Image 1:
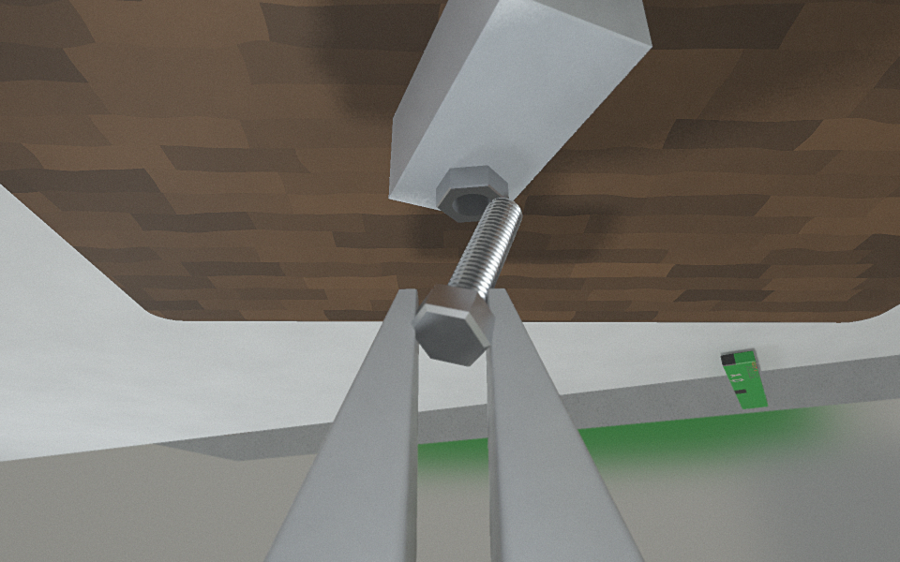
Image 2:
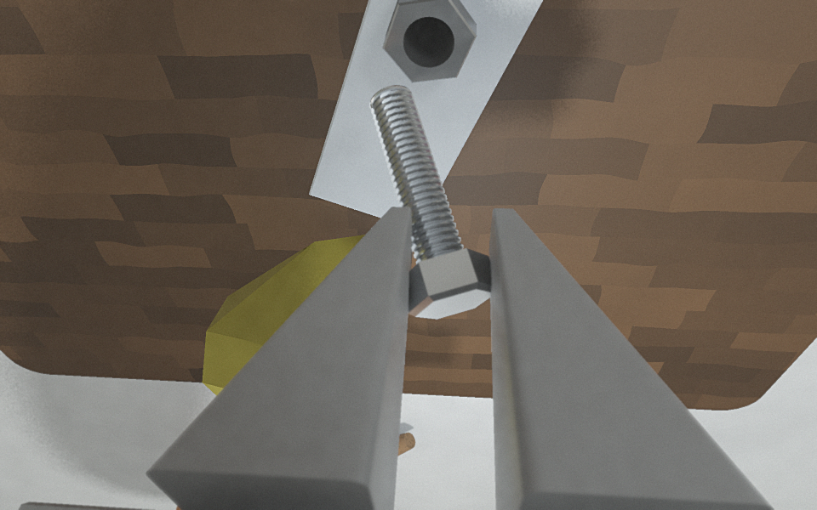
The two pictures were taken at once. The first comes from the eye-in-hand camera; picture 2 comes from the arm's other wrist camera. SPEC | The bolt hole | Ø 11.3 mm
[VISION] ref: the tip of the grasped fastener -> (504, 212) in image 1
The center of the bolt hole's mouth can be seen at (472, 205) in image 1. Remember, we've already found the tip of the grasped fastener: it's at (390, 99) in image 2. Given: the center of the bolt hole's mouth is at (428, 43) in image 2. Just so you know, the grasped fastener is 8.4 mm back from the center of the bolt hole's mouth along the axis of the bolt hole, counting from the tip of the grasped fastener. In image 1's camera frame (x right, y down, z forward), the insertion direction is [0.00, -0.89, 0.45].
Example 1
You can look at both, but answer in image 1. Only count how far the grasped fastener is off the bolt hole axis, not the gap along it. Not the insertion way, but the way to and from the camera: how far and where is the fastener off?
8.2 mm too close to the camera
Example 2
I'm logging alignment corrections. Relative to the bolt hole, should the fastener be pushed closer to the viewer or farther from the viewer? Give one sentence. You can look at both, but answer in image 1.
It should be pushed farther from the viewer.
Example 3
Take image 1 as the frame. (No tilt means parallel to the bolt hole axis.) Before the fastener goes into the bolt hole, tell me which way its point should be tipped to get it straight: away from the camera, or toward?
Toward
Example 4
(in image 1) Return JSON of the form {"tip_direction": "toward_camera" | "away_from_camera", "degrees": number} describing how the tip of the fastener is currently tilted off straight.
{"tip_direction": "away_from_camera", "degrees": 25}
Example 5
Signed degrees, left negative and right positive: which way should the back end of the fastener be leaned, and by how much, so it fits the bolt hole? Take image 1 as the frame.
+16°
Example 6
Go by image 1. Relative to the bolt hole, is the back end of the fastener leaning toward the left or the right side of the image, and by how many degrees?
Toward the left side, 16 degrees
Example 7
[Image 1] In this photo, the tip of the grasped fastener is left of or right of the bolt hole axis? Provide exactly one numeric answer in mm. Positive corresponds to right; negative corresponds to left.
8.8
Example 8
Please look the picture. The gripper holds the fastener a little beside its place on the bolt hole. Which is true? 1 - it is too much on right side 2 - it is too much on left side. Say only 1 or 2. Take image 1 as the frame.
1
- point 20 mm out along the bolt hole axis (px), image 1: (473, 267)
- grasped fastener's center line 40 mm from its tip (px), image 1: (459, 310)
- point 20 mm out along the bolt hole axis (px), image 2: (424, 88)
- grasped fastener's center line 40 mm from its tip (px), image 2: (441, 262)
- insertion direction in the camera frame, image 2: [0.07, -0.72, 0.69]
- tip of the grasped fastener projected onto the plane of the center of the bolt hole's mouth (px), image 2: (394, 80)
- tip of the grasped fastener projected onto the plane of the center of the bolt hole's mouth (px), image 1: (503, 186)
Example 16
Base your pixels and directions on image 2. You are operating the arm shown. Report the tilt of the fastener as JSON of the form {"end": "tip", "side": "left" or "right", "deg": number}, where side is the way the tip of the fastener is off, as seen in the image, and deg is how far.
{"end": "tip", "side": "left", "deg": 22}
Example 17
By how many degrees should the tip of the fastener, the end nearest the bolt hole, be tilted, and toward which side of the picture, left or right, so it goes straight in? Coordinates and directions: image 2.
22° to the right
